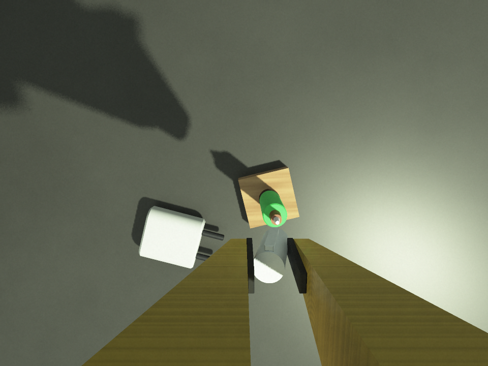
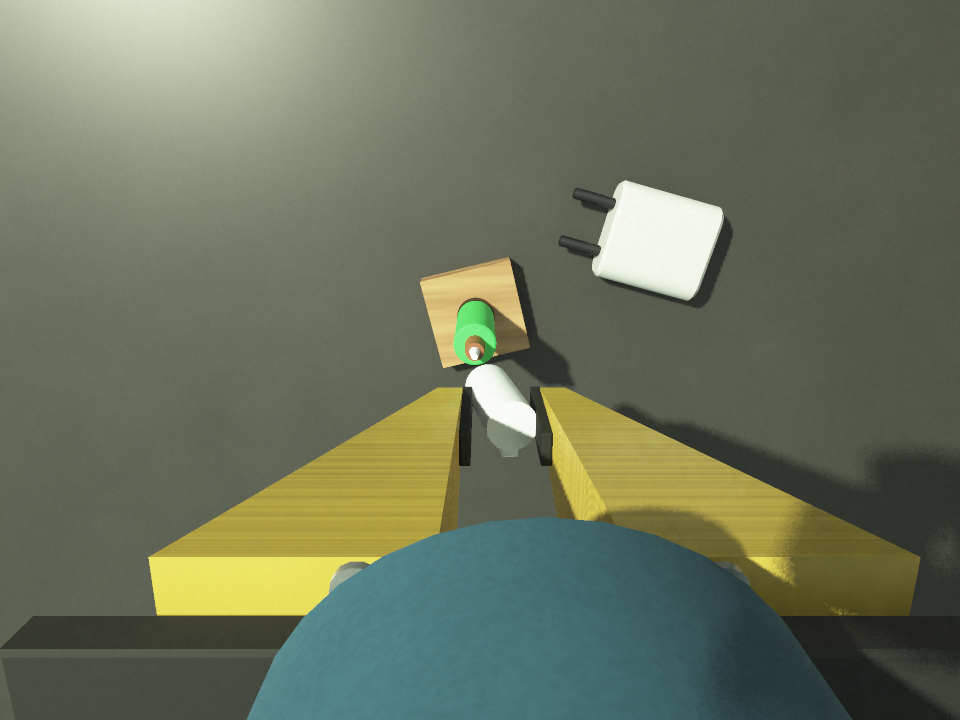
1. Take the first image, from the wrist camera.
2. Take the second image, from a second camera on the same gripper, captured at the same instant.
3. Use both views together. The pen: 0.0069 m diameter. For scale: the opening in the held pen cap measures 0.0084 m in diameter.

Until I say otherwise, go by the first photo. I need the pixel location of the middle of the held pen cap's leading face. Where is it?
(275, 240)
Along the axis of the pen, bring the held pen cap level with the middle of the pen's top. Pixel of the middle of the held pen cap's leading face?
(270, 222)
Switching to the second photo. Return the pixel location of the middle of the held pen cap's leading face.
(487, 385)
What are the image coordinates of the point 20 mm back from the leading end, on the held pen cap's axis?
(502, 410)
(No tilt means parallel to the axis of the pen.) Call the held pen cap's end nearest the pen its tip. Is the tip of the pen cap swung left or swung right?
It's swung left.
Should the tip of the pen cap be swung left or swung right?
It should be swung right.
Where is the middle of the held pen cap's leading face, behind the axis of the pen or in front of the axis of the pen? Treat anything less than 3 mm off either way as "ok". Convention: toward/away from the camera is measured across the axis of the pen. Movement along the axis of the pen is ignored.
ok
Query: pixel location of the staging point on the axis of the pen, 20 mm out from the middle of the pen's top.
(474, 375)
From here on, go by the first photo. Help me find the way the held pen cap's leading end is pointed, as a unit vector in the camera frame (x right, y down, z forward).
[0.18, -0.16, 0.97]
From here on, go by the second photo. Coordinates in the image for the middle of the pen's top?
(474, 356)
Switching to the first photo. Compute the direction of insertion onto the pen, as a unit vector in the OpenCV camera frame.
[0.00, -0.17, 0.99]
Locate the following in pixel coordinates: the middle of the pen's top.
(277, 222)
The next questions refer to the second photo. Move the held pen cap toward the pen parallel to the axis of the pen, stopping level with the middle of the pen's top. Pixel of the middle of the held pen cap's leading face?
(486, 356)
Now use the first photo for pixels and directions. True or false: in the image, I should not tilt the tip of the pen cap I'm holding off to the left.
False
